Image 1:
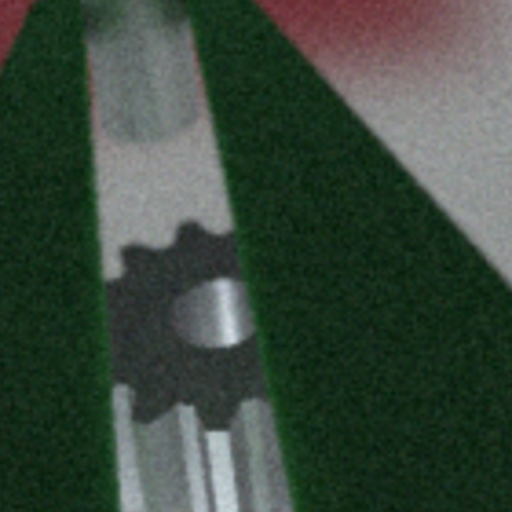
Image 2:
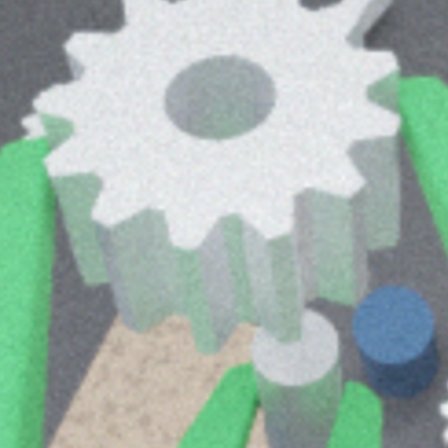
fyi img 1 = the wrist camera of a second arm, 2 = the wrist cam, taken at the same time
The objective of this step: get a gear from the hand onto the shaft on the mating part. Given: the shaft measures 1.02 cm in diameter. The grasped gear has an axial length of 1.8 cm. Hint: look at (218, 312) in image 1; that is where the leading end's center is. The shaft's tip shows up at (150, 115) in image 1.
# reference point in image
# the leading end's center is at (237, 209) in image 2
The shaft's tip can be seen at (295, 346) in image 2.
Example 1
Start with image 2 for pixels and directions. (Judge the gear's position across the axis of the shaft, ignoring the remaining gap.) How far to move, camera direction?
1 mm toward the camera.
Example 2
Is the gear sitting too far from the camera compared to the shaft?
Yes
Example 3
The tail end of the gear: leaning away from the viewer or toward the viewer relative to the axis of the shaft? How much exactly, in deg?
0°
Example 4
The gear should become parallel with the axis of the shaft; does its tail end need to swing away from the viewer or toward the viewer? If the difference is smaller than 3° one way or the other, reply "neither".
neither
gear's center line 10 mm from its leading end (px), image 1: (227, 382)
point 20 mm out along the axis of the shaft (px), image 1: (172, 273)
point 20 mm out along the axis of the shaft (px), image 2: (283, 248)
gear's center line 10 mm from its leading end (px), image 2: (228, 148)
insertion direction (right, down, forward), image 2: [0.02, 0.67, 0.74]
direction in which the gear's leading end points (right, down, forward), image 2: [0.02, 0.67, 0.74]
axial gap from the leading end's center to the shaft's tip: 26 mm
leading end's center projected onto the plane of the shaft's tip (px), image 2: (258, 341)
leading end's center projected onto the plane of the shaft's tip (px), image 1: (192, 110)
